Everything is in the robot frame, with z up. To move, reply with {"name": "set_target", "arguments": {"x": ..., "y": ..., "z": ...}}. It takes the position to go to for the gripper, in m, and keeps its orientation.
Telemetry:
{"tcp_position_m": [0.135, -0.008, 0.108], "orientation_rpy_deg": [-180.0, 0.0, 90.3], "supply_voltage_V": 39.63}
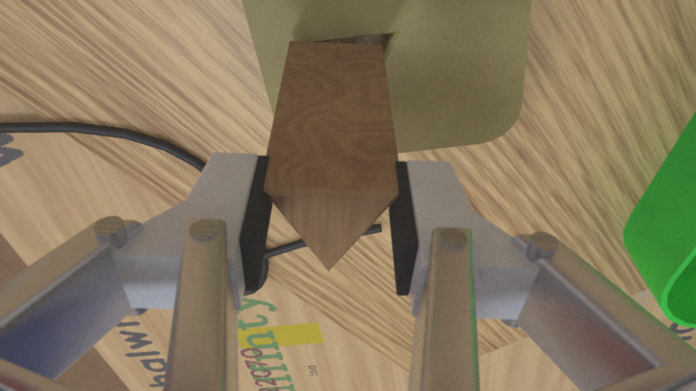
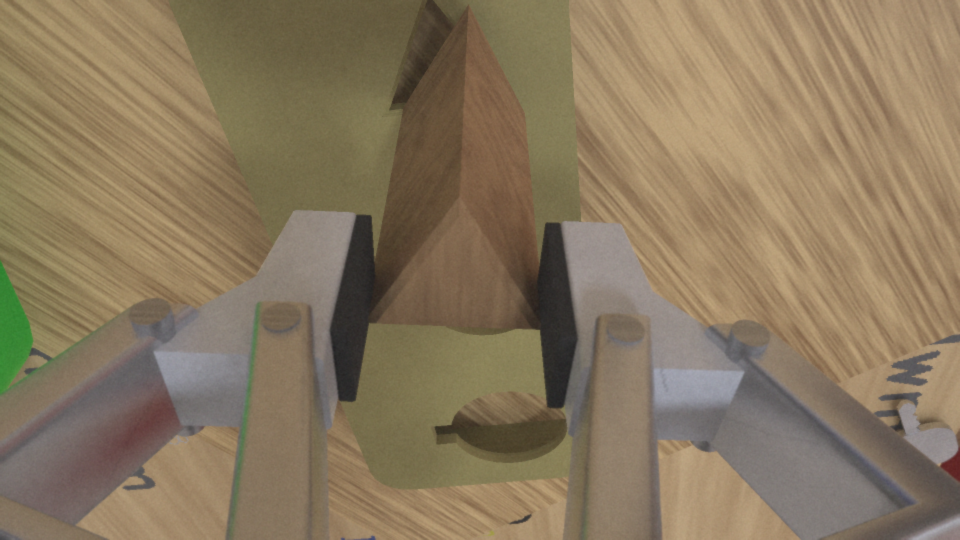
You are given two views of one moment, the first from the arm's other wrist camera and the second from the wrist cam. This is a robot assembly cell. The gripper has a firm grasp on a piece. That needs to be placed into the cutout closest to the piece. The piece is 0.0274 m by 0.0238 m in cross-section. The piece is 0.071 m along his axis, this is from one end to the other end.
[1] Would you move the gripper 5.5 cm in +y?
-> {"name": "set_target", "arguments": {"x": 0.135, "y": 0.047, "z": 0.108}}
